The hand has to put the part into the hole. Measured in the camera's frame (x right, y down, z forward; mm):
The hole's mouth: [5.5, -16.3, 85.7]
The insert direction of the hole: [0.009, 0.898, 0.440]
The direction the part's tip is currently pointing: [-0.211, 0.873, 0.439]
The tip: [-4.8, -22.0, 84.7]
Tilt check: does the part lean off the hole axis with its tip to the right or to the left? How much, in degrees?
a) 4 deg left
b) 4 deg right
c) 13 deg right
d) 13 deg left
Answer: d

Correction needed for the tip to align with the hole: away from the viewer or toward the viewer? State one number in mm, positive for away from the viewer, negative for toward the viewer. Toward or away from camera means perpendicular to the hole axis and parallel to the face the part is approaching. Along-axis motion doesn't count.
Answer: -1.6

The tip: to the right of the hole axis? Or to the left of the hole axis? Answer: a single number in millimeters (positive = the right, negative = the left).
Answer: -10.2

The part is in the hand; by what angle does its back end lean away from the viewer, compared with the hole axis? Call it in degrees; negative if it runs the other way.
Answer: -1
